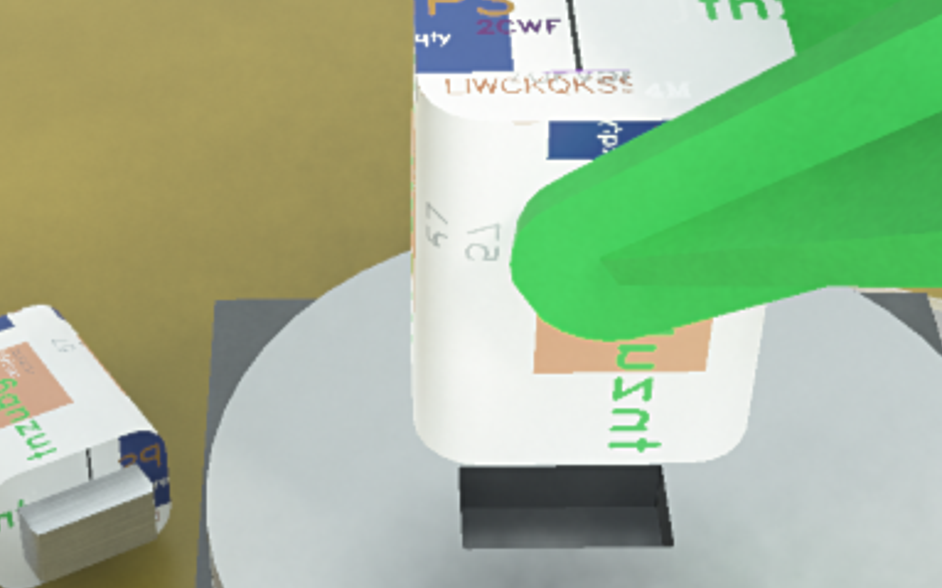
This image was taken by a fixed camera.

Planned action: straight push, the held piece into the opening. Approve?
Yes. It's lined up and straight, so push it straight in.
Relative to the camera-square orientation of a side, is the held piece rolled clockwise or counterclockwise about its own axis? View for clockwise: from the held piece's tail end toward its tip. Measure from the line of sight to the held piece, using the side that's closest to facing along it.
counterclockwise
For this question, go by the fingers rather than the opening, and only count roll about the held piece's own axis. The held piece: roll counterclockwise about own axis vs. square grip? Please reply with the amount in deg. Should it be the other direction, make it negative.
+10
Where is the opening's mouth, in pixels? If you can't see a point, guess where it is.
(564, 506)
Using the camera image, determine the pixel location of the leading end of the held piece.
(570, 425)
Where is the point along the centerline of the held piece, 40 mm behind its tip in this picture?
(597, 97)
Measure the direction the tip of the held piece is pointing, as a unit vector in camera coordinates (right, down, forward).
[0.01, 0.75, 0.66]
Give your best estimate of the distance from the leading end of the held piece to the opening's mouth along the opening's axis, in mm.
11.7 mm
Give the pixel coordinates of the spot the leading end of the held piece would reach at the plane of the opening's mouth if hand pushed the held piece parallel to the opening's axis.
(563, 506)
